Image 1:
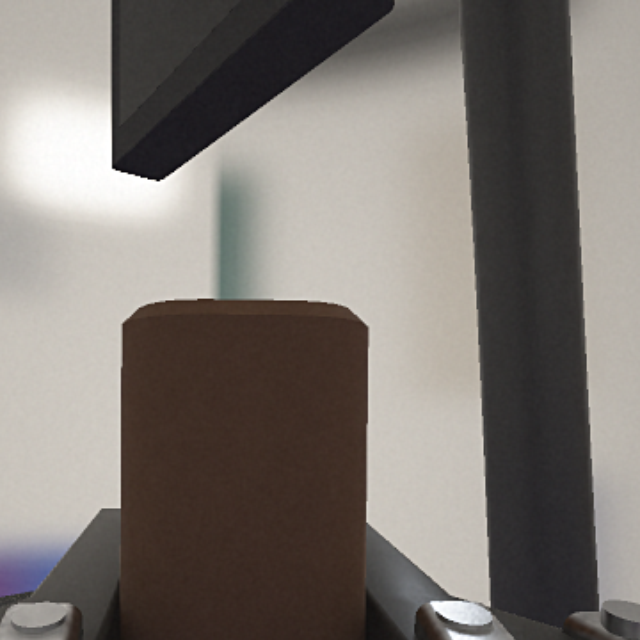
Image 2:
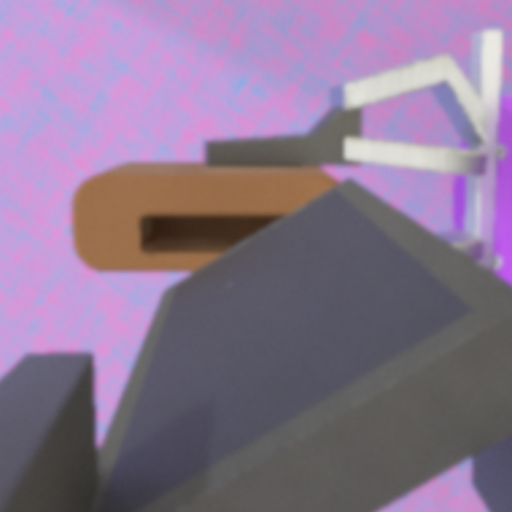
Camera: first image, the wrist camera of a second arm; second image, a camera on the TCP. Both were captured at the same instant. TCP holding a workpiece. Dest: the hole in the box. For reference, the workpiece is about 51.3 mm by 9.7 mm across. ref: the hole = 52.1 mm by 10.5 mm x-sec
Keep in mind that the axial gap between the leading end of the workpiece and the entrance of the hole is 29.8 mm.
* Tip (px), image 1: (217, 108)
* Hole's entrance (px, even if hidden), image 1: (214, 340)
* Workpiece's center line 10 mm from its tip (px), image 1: (218, 31)
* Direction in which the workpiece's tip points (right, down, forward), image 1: [0.00, 1.00, 0.02]
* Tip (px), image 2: (265, 251)
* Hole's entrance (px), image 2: (238, 234)
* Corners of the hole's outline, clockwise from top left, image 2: (139, 214), (337, 213), (336, 253), (140, 254)
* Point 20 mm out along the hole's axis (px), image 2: (237, 245)
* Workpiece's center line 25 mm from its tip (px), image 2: (269, 273)
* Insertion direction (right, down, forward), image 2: [-0.03, -0.15, 0.99]
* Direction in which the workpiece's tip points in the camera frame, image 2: [-0.04, -0.16, 0.99]
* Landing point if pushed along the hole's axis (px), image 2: (263, 233)
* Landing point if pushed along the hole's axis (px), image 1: (216, 333)

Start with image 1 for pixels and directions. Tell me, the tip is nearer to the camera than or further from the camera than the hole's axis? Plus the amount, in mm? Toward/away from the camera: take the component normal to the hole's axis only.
Nearer, 6.6 mm

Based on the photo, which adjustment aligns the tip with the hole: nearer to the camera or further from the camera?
Further

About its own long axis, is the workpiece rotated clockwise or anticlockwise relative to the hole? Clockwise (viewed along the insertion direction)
Anticlockwise

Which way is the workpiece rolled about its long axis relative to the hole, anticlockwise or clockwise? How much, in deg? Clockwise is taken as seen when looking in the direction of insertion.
Anticlockwise, 31°

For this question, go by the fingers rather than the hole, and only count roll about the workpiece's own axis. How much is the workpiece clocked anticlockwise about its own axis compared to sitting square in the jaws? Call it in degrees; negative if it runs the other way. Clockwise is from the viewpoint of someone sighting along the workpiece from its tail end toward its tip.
31

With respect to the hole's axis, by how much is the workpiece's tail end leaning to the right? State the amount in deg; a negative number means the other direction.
0

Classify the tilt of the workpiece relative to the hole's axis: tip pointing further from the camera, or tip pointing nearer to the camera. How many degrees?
Further, 1°

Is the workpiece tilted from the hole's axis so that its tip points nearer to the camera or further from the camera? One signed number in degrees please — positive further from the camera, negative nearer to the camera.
1

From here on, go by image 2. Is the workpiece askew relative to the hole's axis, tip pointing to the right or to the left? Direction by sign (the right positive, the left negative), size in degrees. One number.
0

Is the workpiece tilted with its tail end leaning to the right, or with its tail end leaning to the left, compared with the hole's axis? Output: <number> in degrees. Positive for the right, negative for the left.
0
